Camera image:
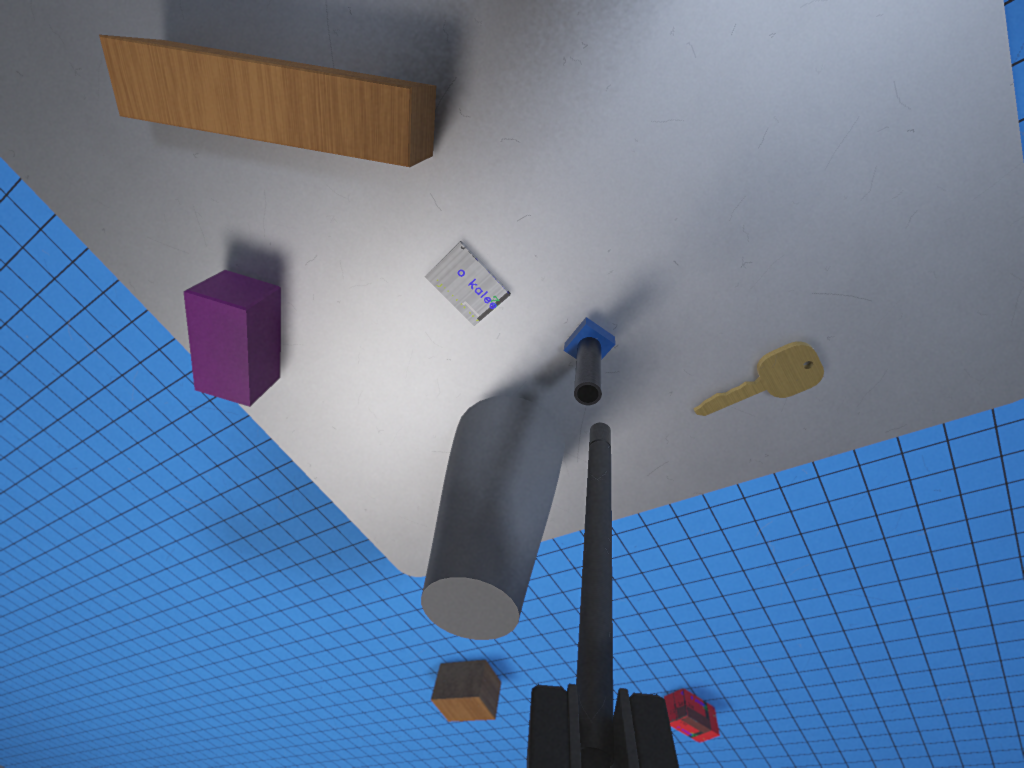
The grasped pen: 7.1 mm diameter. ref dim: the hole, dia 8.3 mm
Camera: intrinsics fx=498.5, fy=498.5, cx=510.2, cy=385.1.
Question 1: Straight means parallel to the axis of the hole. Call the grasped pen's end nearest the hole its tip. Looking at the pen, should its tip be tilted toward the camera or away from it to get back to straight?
toward

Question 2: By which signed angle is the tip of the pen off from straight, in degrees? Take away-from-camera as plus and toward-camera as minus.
+2°

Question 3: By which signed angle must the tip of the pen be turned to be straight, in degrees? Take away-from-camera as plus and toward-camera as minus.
-2°

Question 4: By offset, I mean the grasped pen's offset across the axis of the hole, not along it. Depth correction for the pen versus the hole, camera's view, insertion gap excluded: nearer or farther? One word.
farther

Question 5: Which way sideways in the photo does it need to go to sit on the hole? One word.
left

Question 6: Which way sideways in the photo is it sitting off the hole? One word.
right
